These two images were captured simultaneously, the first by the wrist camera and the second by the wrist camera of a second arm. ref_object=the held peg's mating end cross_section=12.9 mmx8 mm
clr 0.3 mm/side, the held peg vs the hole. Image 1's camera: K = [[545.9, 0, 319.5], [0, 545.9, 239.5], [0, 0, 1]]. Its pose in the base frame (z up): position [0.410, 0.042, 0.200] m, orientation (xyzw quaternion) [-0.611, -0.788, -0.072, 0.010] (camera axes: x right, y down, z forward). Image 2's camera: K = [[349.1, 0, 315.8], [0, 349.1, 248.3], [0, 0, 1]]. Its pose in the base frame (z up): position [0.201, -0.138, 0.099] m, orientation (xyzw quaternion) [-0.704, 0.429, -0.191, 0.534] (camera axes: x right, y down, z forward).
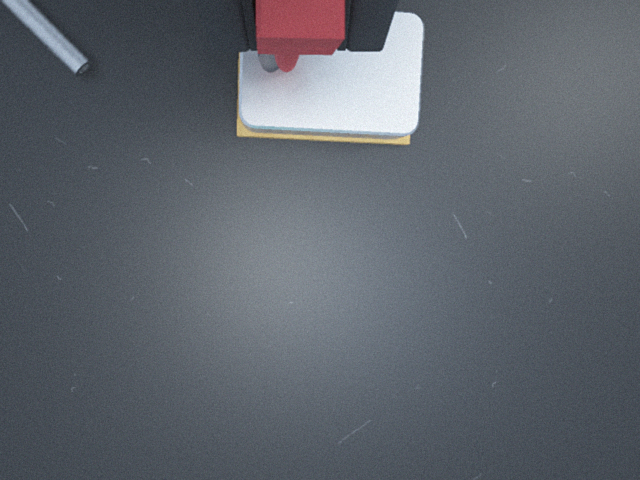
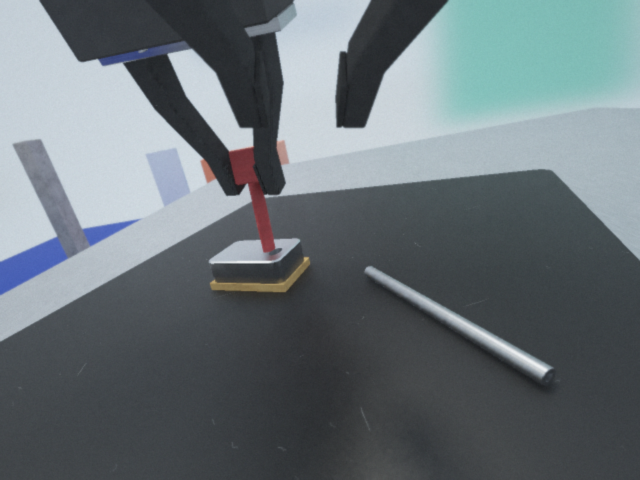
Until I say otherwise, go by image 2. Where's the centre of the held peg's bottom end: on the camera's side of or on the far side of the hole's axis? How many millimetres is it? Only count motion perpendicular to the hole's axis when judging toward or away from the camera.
far side, 2.9 mm

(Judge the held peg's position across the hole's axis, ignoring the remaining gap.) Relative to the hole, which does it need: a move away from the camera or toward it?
toward

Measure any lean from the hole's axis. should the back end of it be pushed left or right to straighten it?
left

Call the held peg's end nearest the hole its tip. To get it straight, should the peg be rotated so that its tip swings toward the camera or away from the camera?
Away from the camera
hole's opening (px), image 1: x=270, y=52
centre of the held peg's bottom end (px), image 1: x=286, y=52
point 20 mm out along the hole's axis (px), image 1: x=271, y=35
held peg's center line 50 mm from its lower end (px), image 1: x=294, y=16
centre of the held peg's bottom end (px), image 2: x=269, y=249
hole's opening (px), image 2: x=275, y=251
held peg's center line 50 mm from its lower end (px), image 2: x=254, y=181
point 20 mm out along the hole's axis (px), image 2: x=269, y=225
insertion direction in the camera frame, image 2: [0.19, 0.91, 0.36]
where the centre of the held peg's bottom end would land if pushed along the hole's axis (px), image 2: x=269, y=251
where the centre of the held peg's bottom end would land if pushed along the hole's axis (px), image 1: x=286, y=53

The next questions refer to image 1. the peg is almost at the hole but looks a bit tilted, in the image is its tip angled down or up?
its tip is angled up.

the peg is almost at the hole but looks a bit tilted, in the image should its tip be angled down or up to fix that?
its tip should be angled down.
